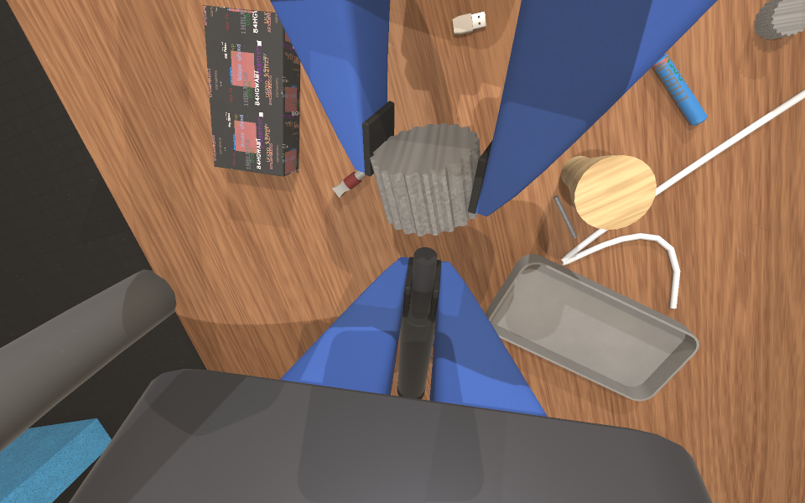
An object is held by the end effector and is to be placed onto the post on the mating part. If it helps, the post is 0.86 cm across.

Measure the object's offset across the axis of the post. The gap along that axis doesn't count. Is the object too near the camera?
No
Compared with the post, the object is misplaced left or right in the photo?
Right
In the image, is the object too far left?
No
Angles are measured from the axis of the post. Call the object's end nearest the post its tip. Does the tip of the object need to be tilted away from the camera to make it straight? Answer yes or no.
yes
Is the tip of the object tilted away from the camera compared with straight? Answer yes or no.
no
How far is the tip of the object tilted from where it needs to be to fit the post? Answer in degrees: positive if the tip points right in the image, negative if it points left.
+14°
